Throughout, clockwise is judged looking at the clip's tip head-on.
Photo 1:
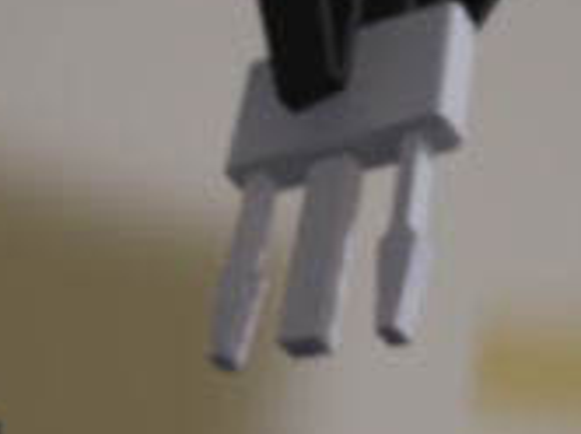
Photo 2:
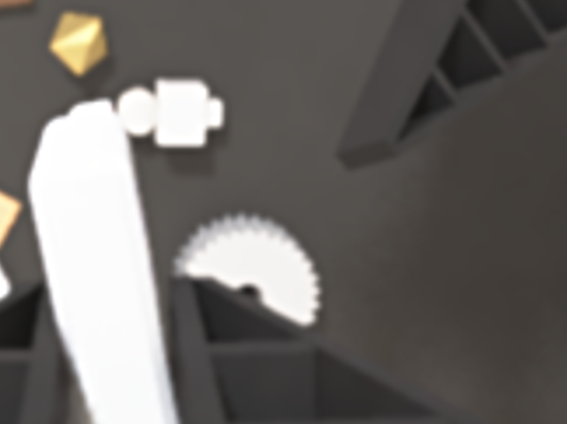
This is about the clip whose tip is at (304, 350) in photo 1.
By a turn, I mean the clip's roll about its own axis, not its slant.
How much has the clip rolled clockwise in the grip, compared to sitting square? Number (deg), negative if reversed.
9
